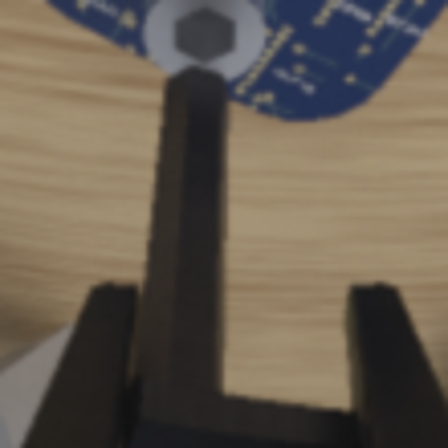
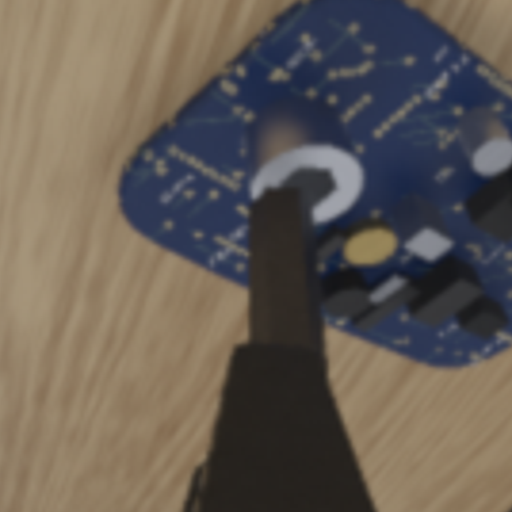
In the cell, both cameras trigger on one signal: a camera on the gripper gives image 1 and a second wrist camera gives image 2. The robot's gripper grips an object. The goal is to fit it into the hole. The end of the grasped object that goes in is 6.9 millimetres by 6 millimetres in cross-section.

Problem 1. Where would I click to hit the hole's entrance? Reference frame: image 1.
(204, 35)
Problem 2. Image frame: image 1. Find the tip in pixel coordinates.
(197, 85)
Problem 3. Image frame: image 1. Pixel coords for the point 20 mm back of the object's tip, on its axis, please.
(188, 237)
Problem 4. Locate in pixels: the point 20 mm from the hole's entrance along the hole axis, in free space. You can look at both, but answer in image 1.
(201, 159)
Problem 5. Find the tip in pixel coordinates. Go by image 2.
(280, 204)
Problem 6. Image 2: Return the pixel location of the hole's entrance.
(307, 187)
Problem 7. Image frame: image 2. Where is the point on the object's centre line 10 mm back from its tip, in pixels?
(284, 270)
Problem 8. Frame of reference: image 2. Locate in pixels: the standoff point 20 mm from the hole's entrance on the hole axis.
(342, 324)
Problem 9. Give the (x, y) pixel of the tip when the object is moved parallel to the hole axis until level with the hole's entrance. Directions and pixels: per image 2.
(276, 181)
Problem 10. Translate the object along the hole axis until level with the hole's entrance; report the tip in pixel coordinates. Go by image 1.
(198, 65)
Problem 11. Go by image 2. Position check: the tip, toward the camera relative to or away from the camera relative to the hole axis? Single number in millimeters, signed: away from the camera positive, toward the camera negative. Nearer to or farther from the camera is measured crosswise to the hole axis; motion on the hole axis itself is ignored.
-2.1
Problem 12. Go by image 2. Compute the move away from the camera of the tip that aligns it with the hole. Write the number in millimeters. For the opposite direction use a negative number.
2.1
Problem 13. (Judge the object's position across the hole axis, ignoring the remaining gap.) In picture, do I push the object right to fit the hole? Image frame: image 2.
Yes
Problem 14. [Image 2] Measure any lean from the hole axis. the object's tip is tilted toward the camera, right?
no
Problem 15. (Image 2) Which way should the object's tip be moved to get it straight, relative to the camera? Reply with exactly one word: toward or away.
toward
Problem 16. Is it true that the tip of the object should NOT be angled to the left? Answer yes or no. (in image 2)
no
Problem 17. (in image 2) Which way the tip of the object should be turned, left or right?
It should be turned to the left.
